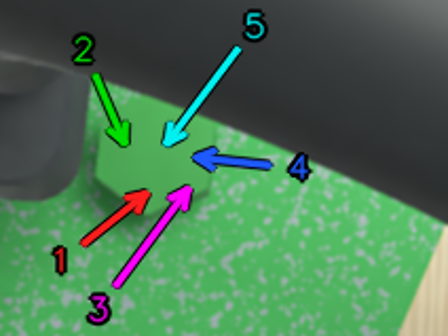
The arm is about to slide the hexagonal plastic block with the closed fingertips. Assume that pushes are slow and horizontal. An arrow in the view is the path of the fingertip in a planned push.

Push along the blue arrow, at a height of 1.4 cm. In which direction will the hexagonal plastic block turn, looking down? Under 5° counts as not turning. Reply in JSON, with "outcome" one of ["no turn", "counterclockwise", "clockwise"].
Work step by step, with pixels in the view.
The push goes from (268, 165) to (196, 157).
In the view, it goes mostly left.
The center of mass is at (157, 154).
The push's line passes through the center of mass.
Pushing left, through the center of mass, slides it with almost no turn.
Answer: {"outcome": "no turn"}
